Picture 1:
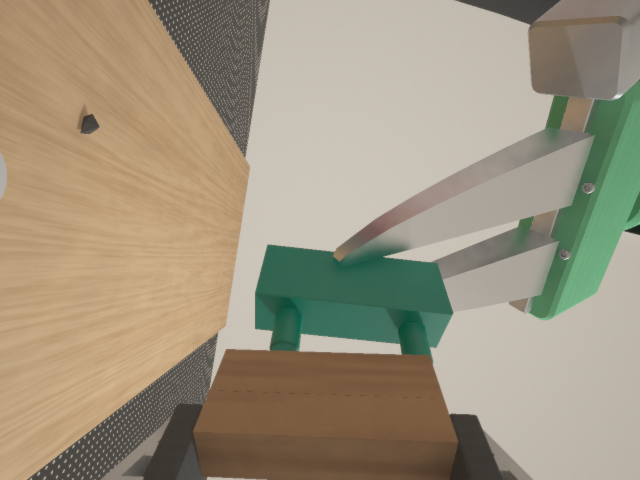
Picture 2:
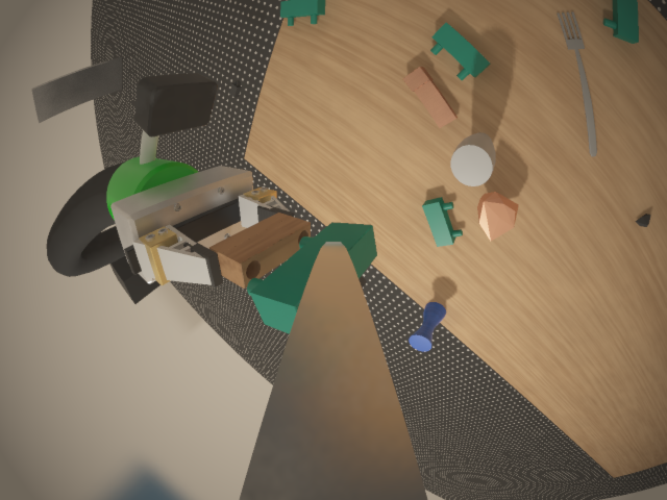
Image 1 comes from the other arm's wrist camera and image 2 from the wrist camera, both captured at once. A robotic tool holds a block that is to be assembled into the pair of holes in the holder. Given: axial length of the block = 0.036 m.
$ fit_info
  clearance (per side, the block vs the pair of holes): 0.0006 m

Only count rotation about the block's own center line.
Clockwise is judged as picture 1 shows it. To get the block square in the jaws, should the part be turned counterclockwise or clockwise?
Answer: Counterclockwise
